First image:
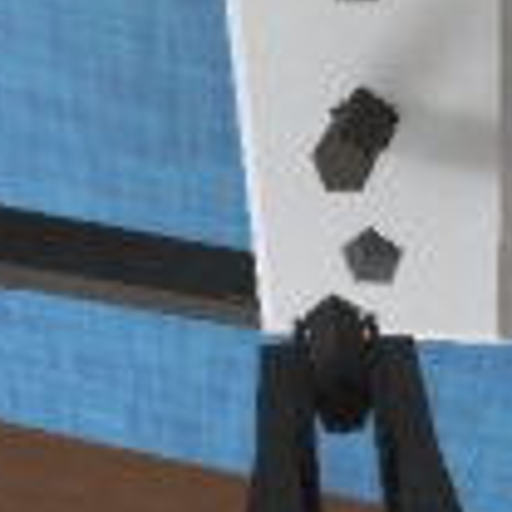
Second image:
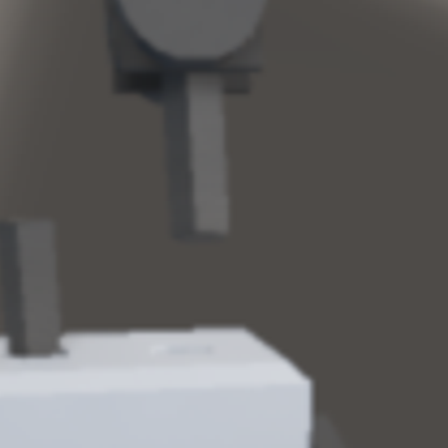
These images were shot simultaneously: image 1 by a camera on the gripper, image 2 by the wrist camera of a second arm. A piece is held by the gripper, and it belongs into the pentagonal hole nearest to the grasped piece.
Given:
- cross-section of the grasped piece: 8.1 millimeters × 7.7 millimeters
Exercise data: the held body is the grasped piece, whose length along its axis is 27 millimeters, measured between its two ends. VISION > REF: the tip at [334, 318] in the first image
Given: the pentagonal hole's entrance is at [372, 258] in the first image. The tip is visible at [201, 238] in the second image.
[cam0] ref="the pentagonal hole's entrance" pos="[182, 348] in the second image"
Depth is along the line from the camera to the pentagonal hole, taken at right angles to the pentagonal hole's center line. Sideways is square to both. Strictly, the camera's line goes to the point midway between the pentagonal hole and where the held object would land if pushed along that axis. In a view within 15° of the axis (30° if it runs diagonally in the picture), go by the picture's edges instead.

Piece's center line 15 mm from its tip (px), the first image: [339, 367]
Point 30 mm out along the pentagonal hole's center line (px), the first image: [334, 349]
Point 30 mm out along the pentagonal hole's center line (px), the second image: [175, 122]
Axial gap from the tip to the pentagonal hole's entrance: 15 mm
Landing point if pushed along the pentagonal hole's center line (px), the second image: [204, 350]
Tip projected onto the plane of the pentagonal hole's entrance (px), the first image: [353, 274]

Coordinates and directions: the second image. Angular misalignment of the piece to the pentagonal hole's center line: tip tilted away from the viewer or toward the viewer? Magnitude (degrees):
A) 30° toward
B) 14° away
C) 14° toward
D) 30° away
C

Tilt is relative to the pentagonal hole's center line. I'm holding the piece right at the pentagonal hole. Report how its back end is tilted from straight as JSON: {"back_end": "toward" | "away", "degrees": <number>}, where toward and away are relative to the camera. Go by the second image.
{"back_end": "away", "degrees": 14}

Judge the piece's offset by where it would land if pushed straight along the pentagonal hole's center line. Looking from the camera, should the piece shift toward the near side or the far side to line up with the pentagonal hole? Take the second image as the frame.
Far side
